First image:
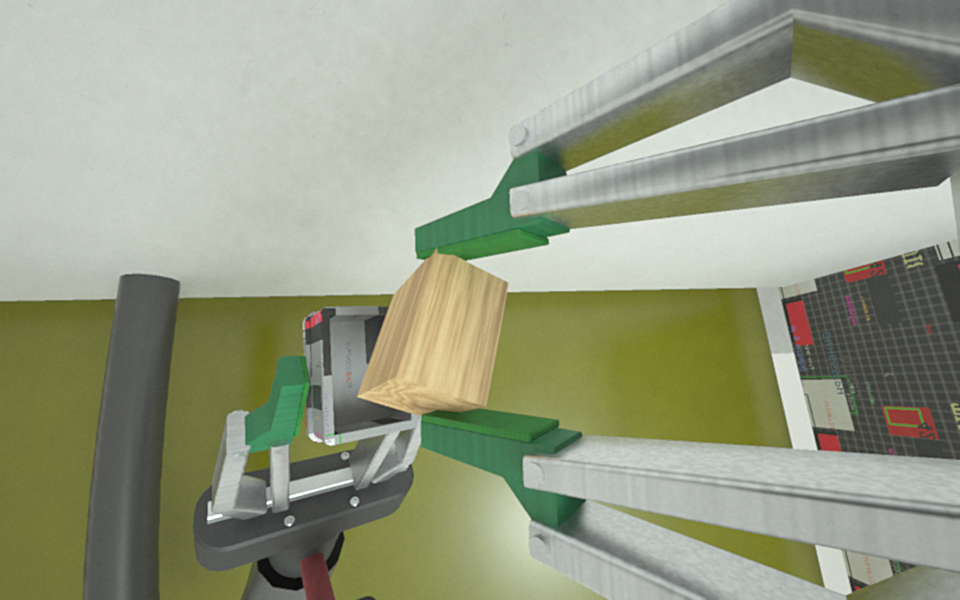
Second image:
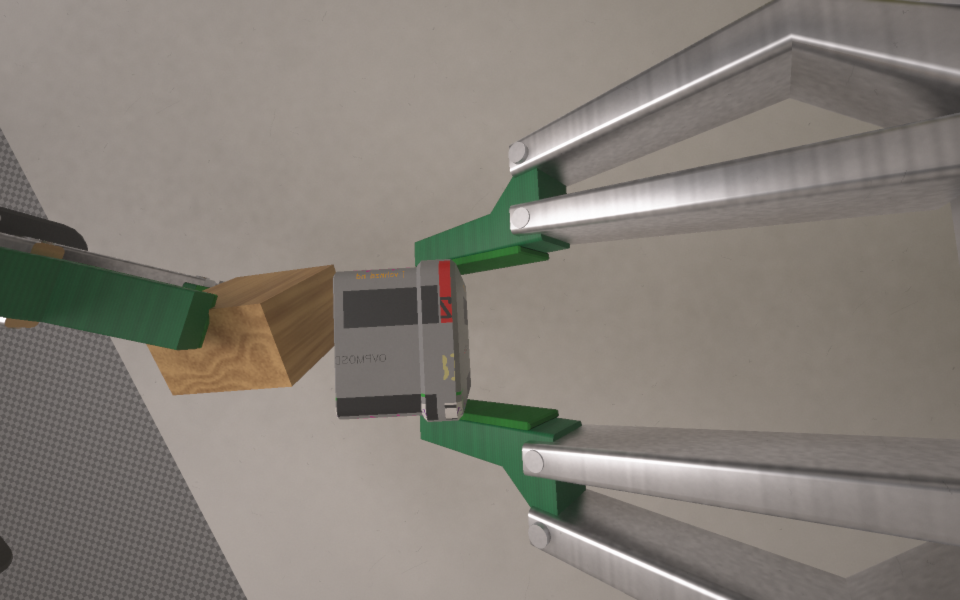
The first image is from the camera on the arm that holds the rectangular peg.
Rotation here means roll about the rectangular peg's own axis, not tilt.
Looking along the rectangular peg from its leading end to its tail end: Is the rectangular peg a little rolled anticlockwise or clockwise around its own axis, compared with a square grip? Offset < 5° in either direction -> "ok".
Anticlockwise
